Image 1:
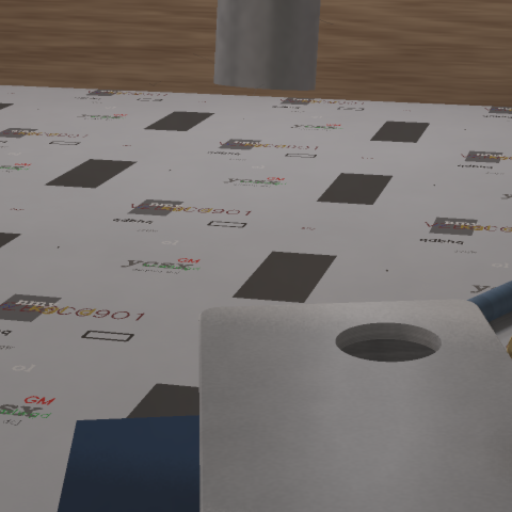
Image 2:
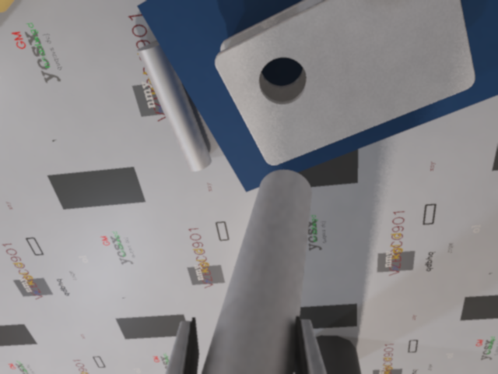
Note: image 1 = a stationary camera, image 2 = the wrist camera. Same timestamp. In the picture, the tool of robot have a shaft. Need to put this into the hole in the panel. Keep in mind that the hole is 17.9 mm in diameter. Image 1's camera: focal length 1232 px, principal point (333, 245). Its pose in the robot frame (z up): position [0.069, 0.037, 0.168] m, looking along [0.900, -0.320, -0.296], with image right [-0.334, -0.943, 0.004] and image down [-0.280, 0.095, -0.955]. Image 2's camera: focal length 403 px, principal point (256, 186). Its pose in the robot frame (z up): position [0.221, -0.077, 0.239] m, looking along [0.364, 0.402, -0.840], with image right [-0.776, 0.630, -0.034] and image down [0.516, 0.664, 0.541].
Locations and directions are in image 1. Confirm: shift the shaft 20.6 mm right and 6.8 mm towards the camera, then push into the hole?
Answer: No. Tilt the shaft's tail end 4° left and 7° towards the camera, pivoting on its leading end. Then make that move, and guide it straight in.
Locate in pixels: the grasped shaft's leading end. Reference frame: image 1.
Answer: (264, 86)
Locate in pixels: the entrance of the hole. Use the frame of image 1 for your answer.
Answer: (388, 341)
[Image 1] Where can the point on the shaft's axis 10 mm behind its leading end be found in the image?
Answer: (268, 24)
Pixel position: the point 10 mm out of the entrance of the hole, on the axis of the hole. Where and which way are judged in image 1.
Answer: (389, 285)
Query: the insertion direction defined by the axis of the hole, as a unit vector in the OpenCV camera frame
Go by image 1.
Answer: [0.00, 0.96, 0.30]
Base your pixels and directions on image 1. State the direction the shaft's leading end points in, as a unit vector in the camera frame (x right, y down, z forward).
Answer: [-0.06, 0.98, 0.18]
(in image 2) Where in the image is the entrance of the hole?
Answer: (282, 81)
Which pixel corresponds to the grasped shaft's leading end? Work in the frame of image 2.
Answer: (285, 192)
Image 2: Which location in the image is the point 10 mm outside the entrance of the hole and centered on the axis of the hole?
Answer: (283, 90)
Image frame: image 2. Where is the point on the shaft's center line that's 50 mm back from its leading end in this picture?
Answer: (259, 319)
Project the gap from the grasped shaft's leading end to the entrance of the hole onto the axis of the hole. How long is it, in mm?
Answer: 42.0 mm
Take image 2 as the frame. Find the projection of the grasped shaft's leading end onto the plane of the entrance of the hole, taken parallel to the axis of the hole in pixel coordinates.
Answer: (282, 134)
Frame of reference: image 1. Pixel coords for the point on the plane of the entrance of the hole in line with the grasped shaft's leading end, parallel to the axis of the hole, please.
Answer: (267, 326)
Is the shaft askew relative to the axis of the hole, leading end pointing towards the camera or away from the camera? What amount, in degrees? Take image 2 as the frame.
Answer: Away, 2°
